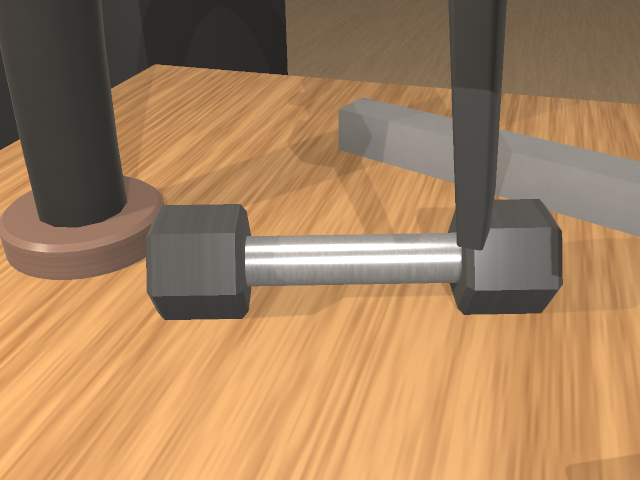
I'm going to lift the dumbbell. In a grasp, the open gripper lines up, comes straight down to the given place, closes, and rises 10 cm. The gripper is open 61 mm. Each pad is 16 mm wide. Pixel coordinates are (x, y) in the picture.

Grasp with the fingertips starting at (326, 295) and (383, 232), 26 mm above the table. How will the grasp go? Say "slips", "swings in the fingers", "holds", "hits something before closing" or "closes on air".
slips
